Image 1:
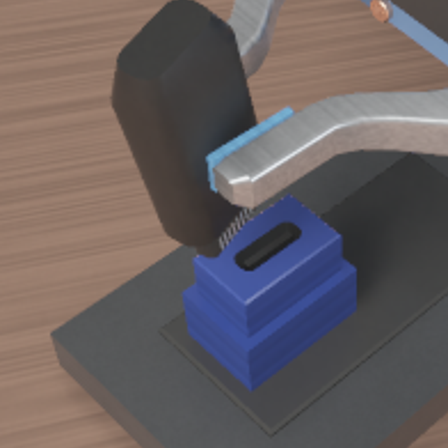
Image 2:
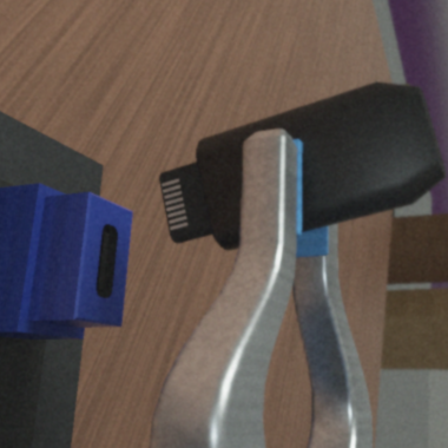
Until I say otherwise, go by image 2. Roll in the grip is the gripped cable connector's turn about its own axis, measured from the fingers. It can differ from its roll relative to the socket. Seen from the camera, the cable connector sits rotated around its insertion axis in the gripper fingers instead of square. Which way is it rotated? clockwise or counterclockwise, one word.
counterclockwise
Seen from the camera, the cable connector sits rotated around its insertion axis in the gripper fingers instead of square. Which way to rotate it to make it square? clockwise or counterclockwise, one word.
clockwise
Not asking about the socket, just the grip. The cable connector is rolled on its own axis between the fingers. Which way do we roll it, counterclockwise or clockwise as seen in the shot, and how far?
Clockwise, 14°
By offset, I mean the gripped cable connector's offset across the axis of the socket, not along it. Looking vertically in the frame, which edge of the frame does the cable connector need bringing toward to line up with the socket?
The bottom edge
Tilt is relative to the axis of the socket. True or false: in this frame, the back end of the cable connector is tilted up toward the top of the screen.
True
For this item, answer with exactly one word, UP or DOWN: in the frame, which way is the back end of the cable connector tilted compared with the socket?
UP
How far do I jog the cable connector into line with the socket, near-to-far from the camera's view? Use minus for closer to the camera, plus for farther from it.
-1.5 mm
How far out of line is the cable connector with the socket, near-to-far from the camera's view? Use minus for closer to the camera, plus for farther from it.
+1.5 mm
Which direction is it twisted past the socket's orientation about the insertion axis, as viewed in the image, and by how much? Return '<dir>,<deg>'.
counterclockwise,13
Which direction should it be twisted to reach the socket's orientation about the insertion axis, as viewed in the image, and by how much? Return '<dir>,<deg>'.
clockwise,13
